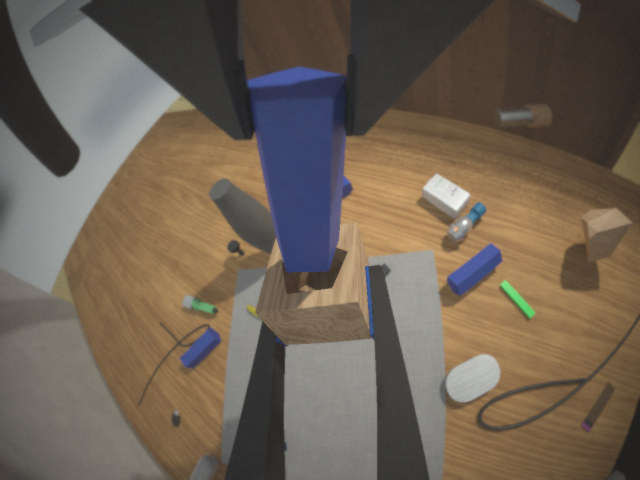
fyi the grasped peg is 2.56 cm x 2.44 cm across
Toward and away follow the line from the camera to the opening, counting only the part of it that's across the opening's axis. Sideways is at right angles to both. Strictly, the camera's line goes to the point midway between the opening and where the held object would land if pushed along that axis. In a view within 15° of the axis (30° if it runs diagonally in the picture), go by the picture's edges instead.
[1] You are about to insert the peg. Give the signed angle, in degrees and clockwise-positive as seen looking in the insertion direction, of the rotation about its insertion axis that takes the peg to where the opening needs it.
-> +4°
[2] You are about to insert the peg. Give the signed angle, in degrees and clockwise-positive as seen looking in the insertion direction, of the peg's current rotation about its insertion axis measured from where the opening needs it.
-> -4°
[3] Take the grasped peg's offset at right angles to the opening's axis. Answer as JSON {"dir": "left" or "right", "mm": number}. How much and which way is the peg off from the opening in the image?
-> {"dir": "right", "mm": 1.7}
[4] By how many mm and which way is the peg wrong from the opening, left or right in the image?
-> 1.7 mm right
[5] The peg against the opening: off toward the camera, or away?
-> away
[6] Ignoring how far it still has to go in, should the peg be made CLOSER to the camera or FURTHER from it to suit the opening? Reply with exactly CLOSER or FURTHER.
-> CLOSER
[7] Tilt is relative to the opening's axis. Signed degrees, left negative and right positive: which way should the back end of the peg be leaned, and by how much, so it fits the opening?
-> -12°
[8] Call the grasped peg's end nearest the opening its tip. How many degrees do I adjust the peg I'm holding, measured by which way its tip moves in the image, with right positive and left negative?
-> 12°
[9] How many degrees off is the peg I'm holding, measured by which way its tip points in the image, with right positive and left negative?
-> -12°
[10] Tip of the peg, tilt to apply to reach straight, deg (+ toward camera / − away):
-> 17°
